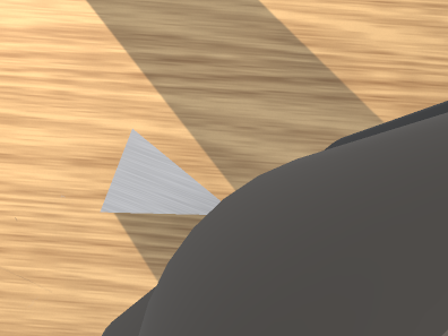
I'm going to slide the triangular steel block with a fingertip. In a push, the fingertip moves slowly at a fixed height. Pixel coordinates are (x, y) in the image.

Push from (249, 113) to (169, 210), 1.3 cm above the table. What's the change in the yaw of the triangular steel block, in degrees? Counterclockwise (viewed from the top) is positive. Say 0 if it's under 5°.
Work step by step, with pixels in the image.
In the image, it goes mostly down.
The center of mass is at (158, 185).
The push's line passes right of the center of mass.
Pushing down, right of the center of mass, turns it clockwise.
Answer: -52
